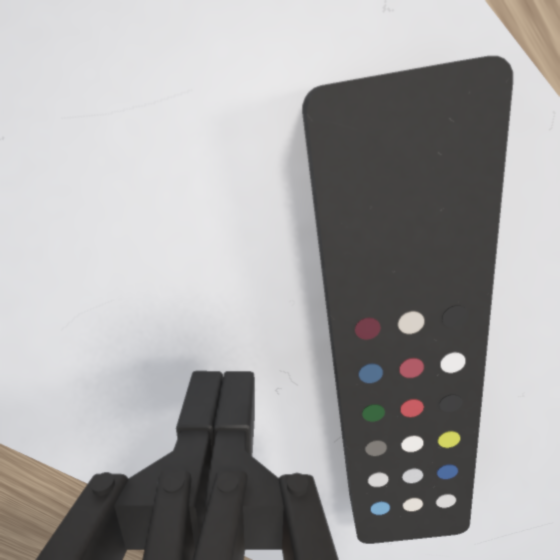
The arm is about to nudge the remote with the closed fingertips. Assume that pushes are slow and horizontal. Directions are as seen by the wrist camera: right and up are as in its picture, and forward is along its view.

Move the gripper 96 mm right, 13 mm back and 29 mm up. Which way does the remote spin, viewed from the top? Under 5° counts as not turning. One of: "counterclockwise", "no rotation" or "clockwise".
clockwise

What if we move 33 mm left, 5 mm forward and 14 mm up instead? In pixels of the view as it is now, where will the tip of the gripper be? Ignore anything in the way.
[126, 348]
